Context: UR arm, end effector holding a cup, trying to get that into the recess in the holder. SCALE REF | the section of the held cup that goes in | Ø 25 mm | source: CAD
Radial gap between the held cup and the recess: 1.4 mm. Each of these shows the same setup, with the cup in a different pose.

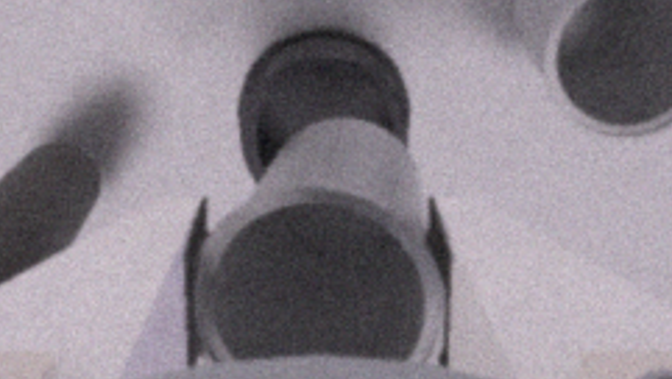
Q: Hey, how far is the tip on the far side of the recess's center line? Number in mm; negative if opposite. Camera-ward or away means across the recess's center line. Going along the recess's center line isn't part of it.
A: -2.0
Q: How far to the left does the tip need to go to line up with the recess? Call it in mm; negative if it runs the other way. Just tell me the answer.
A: +3.1
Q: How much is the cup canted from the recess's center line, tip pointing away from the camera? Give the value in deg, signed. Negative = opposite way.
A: +1
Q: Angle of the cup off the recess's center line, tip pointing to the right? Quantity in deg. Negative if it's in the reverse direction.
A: +6
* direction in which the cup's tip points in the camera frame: [0.11, -0.25, 0.96]

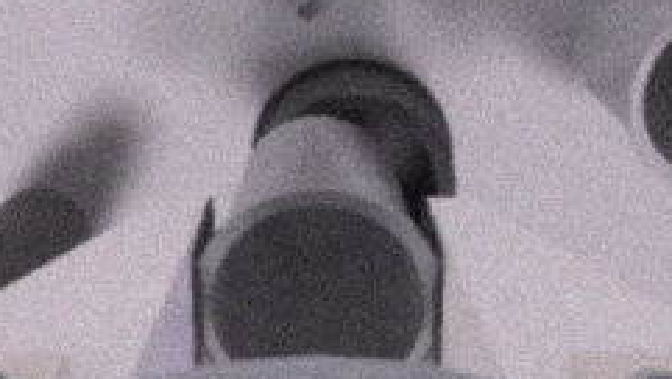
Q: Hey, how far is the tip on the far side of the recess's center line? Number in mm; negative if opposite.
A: -2.7
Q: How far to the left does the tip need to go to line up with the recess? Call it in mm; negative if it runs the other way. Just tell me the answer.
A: -6.2
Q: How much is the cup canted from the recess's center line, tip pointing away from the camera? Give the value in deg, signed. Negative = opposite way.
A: 0
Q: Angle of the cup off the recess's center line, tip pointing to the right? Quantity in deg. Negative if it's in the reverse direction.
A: 0
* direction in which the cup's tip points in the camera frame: [0.00, -0.27, 0.96]

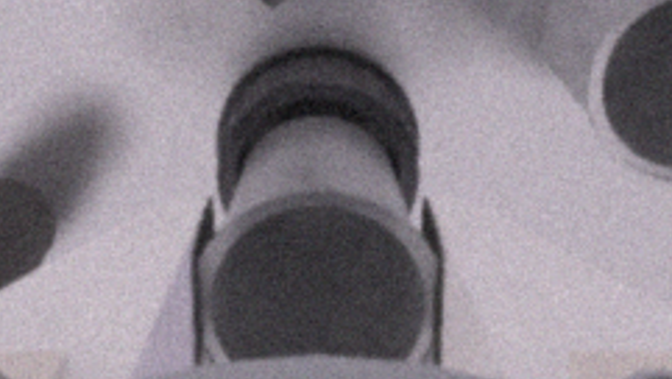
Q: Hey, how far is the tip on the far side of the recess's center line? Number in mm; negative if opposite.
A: 0.0
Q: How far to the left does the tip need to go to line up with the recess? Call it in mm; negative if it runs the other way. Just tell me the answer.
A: 0.0
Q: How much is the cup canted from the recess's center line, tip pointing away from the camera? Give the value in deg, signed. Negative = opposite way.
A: 0
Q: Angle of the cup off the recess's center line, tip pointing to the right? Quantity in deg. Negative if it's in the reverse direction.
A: 0
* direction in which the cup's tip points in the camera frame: [0.00, -0.27, 0.96]

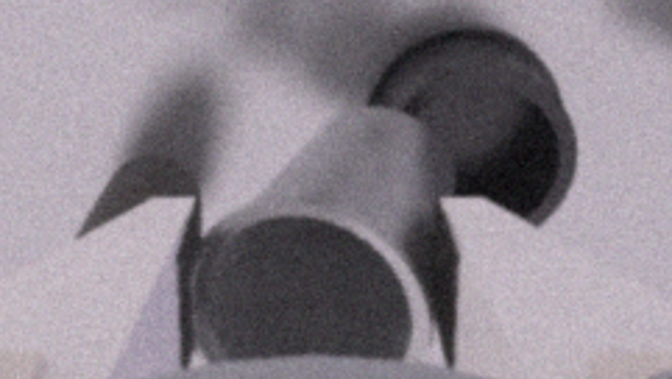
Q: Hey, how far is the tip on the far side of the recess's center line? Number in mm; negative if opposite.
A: -6.9
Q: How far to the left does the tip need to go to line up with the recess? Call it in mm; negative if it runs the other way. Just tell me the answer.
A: -17.1
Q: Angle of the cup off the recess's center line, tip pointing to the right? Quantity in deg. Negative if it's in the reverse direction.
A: +15
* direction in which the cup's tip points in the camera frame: [0.26, -0.33, 0.91]

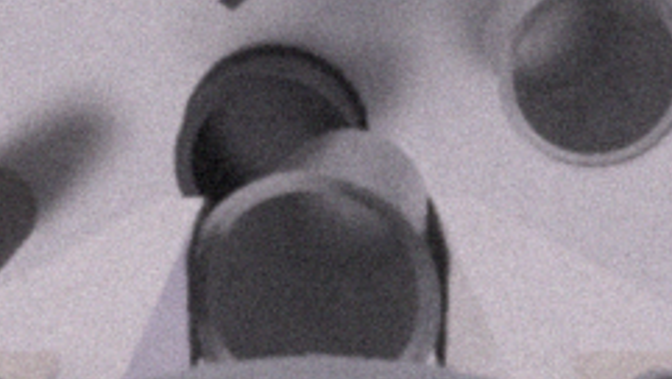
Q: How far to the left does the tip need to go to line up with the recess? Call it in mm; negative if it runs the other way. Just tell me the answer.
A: +15.6
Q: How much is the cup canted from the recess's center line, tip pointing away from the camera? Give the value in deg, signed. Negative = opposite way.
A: +2
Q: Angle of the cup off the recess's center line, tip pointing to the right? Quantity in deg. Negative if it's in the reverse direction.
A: +6
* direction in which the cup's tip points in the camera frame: [0.15, -0.18, 0.97]

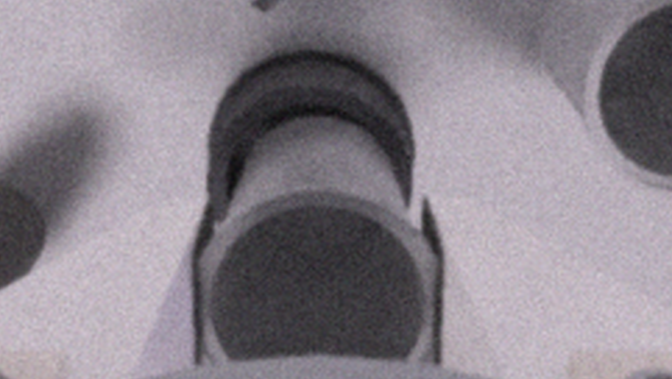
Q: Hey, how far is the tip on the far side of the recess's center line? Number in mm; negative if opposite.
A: -0.2
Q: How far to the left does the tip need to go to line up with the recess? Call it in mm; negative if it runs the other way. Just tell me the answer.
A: +1.4
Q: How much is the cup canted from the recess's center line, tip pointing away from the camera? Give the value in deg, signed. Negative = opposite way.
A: 0
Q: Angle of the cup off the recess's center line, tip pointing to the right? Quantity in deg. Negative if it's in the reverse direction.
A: 0
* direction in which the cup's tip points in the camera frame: [0.00, -0.27, 0.96]
